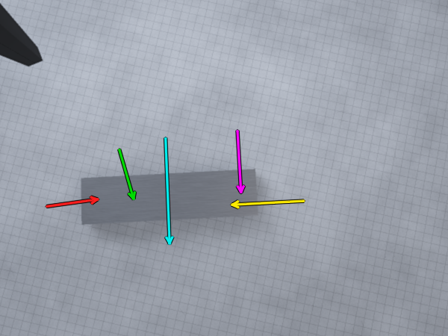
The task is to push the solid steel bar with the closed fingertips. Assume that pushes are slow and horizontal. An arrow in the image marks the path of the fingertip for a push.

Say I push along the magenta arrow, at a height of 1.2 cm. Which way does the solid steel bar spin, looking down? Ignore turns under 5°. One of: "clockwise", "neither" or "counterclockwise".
clockwise
